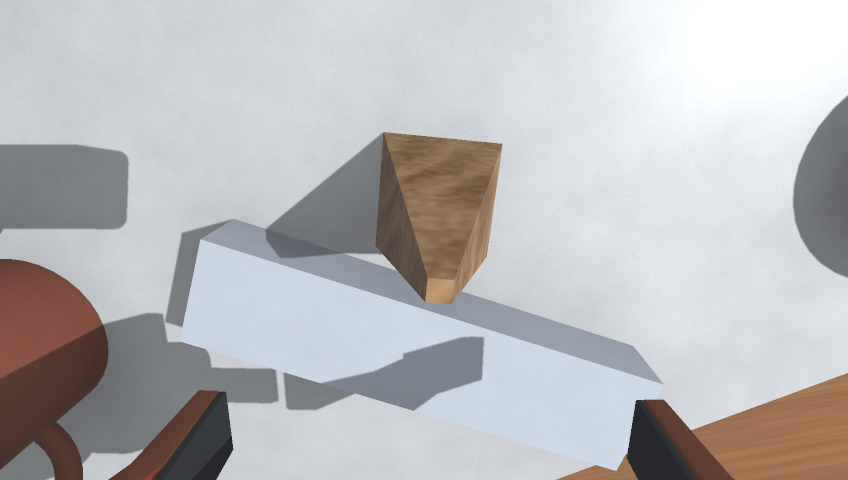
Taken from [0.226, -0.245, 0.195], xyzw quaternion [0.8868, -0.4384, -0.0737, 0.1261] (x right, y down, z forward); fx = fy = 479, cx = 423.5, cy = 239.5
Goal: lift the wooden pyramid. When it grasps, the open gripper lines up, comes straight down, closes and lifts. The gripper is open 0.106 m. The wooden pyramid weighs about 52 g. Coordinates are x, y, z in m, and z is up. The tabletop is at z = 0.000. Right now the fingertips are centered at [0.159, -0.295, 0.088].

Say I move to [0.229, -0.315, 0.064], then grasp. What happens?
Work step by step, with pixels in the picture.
Open fingertips: [450, 238] and [825, 243]
Their height above the table: 0.064 m
Way in: a finger hits the wooden pyramid at [447, 303].
Answer: A finger hits the wooden pyramid on the way in.
